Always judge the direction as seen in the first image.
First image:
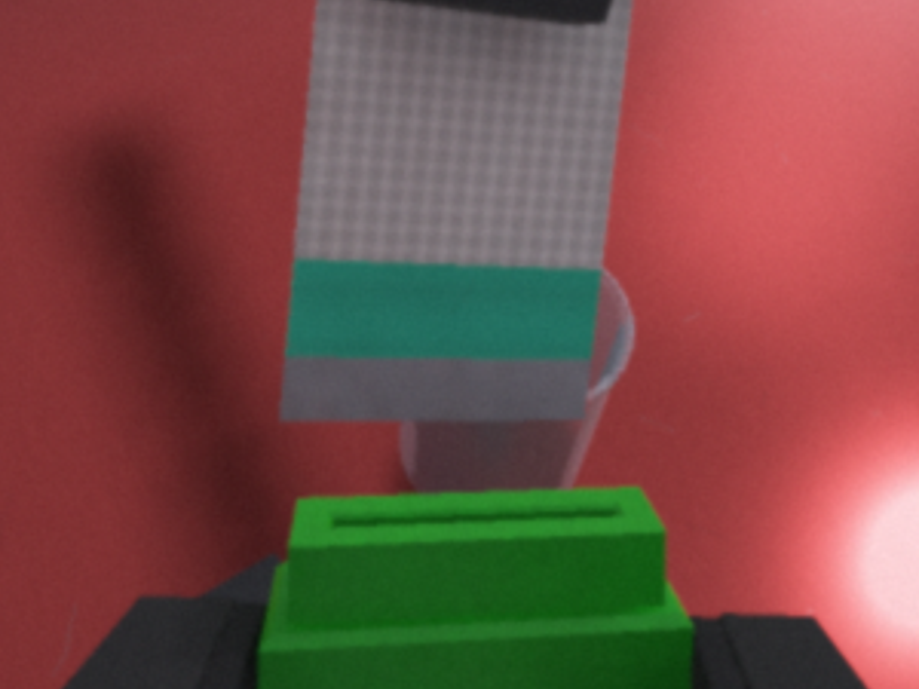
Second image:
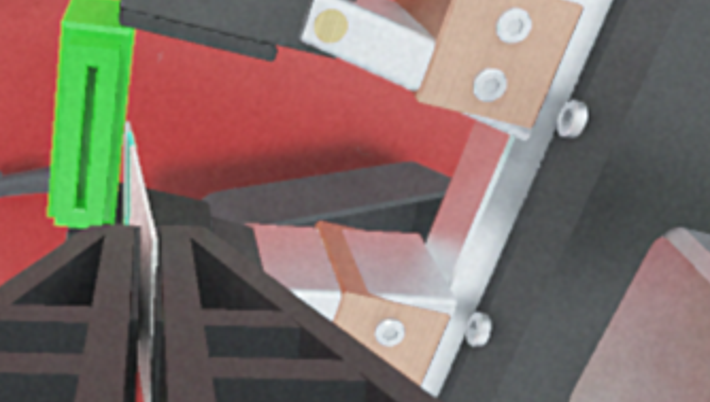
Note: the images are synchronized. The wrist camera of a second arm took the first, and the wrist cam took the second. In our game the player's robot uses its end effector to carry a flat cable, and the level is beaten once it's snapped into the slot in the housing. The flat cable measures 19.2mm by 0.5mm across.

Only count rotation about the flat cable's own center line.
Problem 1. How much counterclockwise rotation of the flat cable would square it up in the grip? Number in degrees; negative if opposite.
0
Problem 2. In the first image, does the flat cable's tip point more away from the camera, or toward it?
Away
